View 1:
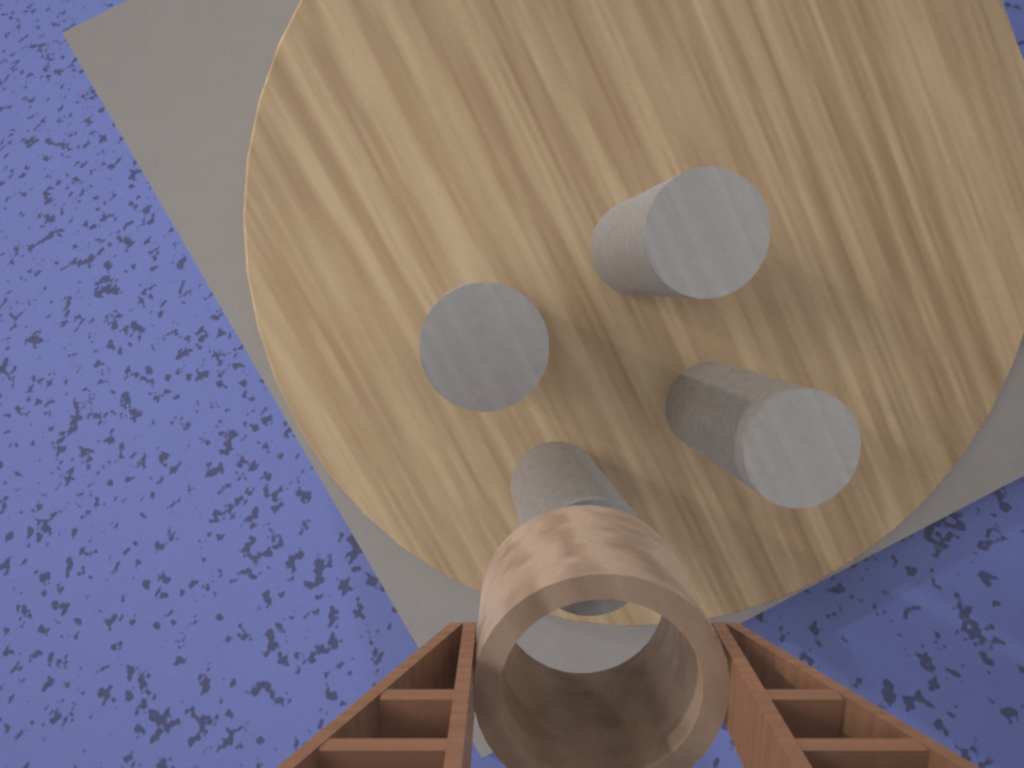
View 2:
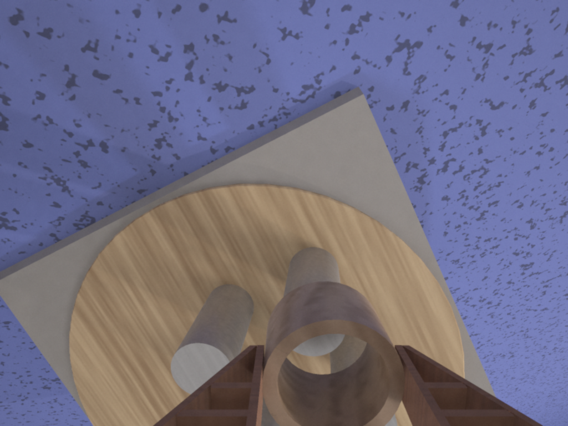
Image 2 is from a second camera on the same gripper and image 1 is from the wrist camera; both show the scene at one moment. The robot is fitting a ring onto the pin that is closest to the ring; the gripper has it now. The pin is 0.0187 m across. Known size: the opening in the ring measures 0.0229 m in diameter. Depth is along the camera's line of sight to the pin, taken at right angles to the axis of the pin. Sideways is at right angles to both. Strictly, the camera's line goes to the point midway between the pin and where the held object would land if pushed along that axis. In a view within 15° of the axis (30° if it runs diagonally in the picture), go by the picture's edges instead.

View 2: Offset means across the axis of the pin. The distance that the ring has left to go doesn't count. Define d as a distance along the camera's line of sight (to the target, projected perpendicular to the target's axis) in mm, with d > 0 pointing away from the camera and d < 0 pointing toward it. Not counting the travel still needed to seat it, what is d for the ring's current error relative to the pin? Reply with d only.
-2.9
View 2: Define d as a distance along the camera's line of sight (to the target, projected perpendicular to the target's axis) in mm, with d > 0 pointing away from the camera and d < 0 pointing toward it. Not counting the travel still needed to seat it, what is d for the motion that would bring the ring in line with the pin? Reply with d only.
2.9
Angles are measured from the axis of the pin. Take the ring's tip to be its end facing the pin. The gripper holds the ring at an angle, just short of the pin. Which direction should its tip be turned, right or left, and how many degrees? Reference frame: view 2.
Right, 5.0 degrees
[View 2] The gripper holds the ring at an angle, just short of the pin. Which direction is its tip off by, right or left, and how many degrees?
Left, 5.0 degrees
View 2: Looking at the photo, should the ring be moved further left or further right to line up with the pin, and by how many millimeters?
Further left, 3.0 mm
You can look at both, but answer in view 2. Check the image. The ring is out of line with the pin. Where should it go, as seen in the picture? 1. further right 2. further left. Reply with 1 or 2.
2
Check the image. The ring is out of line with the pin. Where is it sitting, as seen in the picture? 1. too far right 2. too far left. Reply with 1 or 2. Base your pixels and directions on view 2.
1
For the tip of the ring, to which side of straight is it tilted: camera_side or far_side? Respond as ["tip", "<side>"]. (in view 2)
["tip", "far_side"]
